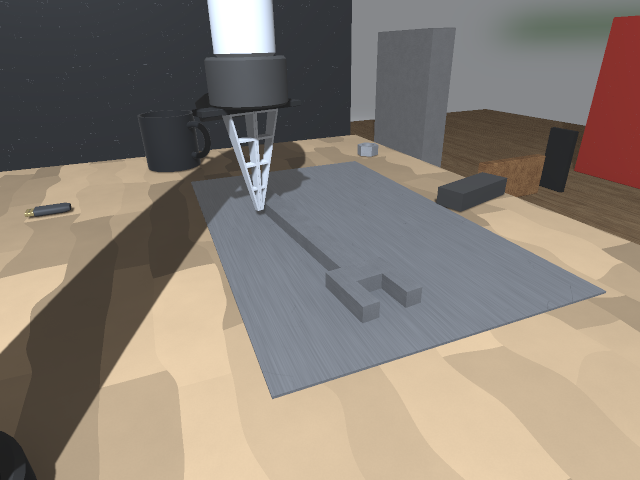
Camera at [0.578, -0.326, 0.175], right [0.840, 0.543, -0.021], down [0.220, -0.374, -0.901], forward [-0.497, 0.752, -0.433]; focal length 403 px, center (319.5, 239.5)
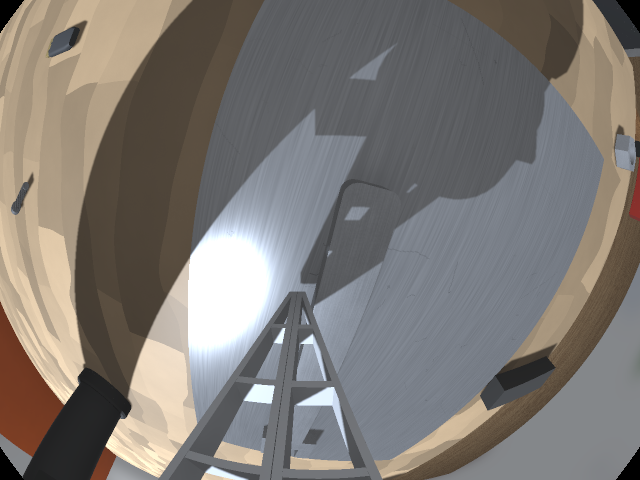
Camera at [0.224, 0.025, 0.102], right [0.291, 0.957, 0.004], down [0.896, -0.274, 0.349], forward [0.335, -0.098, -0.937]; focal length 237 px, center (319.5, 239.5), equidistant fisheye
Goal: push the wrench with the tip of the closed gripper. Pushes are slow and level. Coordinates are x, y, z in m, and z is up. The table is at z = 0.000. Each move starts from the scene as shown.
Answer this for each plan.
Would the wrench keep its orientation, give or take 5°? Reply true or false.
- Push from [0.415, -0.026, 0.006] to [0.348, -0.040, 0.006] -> true
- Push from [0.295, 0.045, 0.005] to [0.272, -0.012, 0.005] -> false
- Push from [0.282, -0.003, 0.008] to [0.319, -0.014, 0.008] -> true
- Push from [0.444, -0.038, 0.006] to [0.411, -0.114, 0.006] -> false
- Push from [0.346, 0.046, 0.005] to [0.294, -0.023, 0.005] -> false
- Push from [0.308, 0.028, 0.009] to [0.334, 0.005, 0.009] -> true
